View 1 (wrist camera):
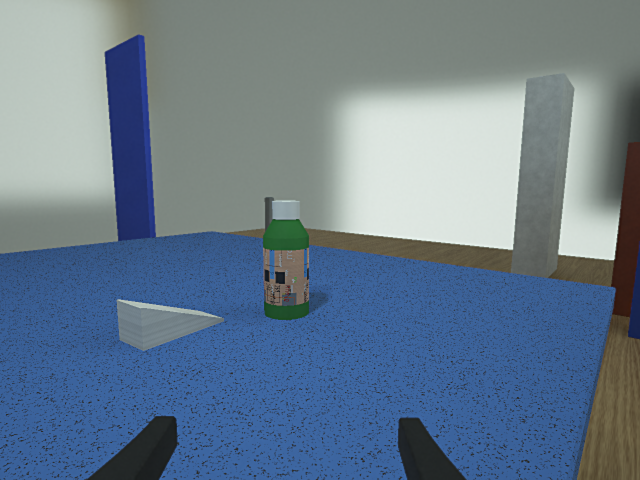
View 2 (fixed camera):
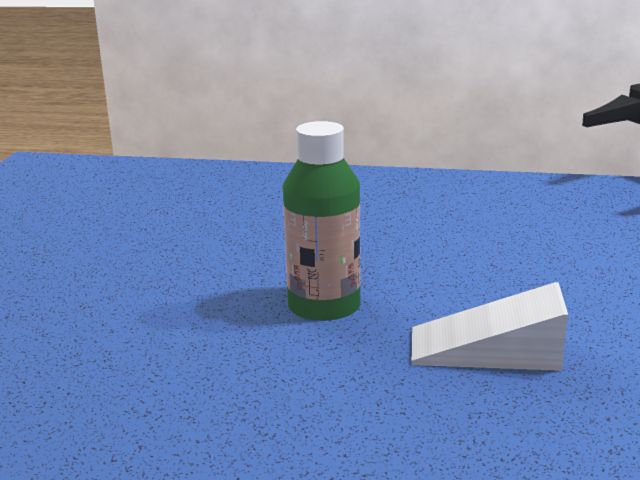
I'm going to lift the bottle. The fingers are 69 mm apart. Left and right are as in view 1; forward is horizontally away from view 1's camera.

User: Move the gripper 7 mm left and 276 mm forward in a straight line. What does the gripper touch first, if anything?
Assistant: The bottle
